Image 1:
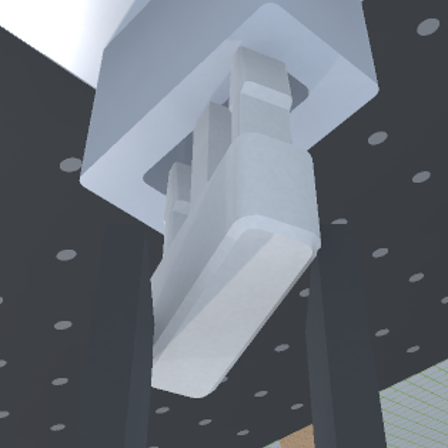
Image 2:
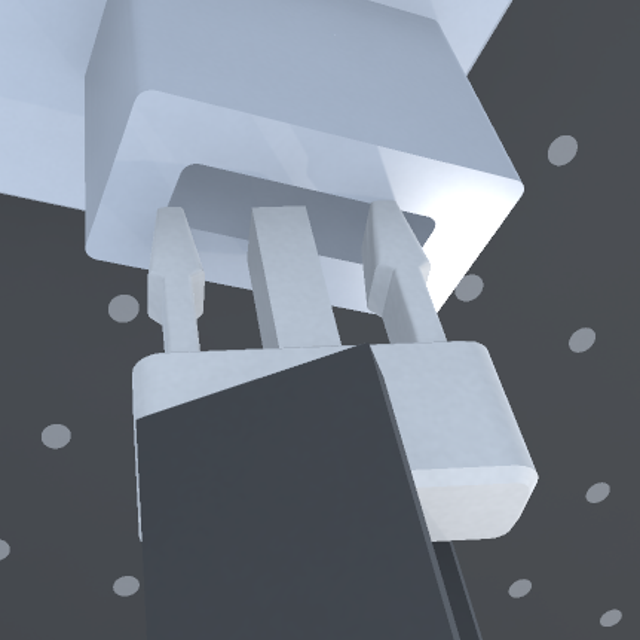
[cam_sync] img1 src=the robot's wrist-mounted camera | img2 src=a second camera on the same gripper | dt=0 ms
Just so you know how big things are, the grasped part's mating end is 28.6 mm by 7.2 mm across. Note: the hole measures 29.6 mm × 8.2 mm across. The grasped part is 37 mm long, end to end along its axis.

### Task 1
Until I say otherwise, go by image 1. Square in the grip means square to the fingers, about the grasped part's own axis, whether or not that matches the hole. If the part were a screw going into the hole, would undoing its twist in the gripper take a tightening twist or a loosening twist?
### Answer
It would take a loosening twist of 25 degrees.
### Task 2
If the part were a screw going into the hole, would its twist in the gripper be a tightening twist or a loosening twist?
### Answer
It would be a tightening twist of 25 degrees.
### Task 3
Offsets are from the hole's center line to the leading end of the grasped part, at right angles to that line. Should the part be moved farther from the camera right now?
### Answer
Yes
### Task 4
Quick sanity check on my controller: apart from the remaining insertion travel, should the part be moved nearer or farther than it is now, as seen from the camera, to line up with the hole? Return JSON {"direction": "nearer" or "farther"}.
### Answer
{"direction": "farther"}
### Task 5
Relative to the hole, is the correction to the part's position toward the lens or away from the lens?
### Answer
Away from the lens
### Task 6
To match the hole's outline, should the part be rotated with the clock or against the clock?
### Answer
with
